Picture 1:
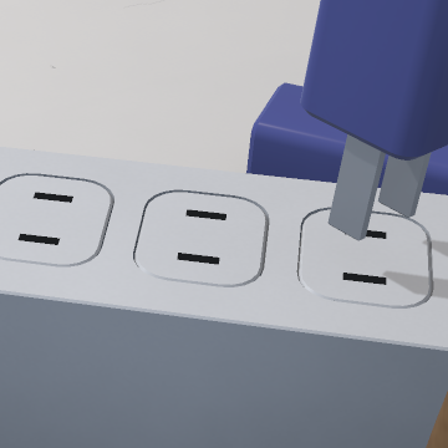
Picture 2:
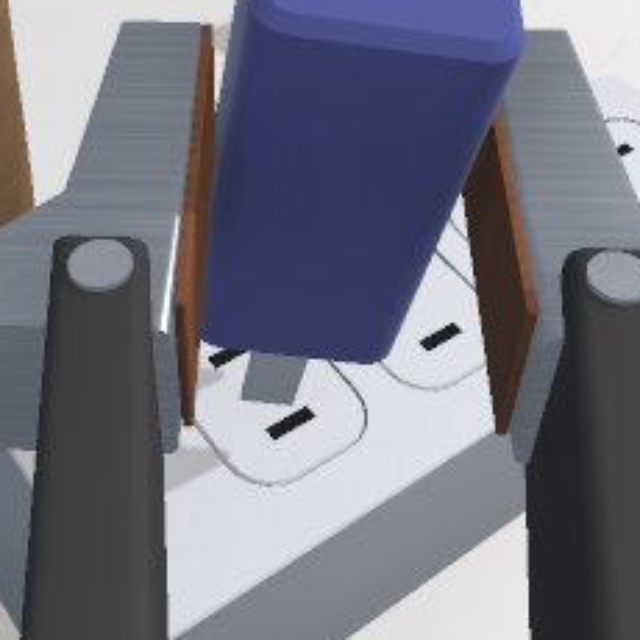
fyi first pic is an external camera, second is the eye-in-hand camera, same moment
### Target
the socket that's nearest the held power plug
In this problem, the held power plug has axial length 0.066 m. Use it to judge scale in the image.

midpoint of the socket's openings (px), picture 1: (365, 255)
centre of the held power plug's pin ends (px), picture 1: (371, 221)
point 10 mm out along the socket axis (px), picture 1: (374, 204)
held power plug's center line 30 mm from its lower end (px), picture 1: (413, 48)
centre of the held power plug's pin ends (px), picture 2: (268, 354)
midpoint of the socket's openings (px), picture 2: (260, 386)
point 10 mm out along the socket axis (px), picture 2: (272, 339)
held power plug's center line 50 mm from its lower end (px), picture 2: (349, 73)
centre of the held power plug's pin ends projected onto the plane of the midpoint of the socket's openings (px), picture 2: (260, 386)
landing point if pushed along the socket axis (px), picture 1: (364, 255)
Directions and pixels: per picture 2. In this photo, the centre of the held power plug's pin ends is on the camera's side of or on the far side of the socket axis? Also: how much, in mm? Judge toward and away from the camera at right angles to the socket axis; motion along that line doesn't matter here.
far side, 0.1 mm
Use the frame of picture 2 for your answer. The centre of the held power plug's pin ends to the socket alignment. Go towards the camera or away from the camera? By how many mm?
towards, 0.1 mm
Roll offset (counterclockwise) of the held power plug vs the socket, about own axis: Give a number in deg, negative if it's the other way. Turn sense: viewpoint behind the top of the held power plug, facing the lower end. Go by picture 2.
-38.6
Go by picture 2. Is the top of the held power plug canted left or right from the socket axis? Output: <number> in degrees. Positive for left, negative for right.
-1.4
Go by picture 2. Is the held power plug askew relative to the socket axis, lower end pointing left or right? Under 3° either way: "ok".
ok
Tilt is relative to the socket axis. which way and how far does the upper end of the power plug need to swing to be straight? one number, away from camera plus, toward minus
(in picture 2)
+5.6°
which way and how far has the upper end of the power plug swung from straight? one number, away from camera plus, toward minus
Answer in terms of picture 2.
-5.6°
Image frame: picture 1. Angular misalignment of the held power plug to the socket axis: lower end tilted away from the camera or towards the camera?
towards
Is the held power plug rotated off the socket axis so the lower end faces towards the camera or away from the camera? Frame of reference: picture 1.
towards
